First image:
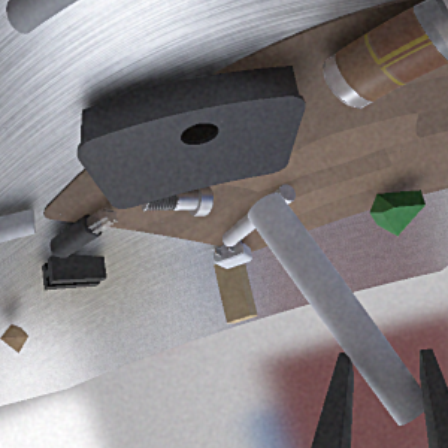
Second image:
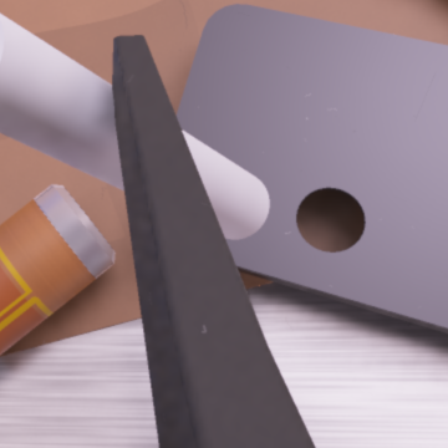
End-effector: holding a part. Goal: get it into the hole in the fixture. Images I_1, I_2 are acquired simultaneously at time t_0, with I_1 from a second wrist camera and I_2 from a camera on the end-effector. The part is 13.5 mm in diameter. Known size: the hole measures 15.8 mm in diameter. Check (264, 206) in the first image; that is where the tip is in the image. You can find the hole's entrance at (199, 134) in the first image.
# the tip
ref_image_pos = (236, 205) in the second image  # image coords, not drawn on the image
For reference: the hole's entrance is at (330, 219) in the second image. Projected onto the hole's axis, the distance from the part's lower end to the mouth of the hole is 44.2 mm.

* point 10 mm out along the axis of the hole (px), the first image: (202, 154)
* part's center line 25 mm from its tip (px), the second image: (180, 175)
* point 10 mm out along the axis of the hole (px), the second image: (333, 209)
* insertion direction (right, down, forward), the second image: [0.22, 0.34, 0.91]
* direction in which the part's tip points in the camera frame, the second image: [0.56, 0.29, 0.78]
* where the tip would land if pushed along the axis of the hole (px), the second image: (240, 250)
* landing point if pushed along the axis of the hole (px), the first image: (245, 107)
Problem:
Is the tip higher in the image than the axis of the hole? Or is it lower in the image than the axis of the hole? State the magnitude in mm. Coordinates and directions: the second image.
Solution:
6 mm lower
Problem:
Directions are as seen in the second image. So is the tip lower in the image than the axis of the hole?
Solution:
yes
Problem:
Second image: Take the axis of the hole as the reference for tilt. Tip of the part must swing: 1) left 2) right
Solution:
1
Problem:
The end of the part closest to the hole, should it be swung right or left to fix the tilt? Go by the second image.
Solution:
It should be swung left.
